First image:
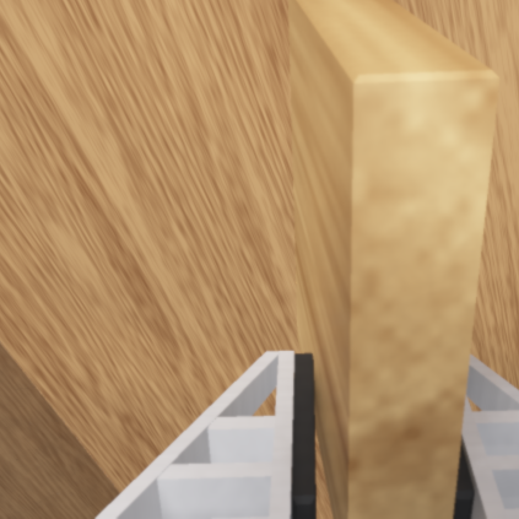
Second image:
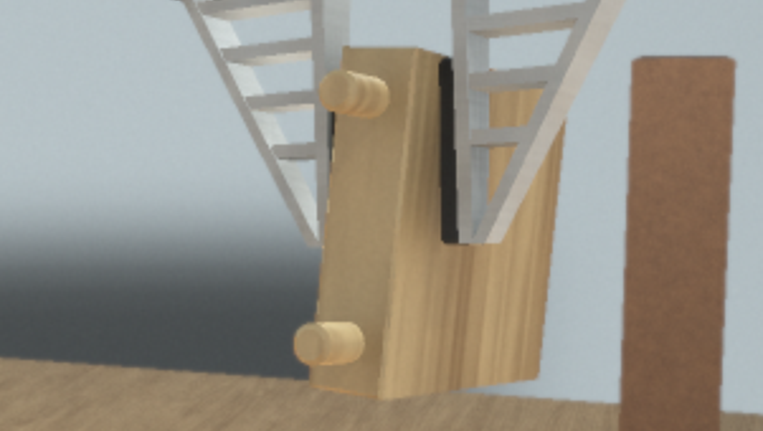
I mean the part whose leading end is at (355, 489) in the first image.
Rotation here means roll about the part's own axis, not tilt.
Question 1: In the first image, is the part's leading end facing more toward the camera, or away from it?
away
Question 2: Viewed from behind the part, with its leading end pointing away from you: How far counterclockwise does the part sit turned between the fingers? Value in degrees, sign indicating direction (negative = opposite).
+7.1
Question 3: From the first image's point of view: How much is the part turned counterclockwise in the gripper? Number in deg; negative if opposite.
+7.1
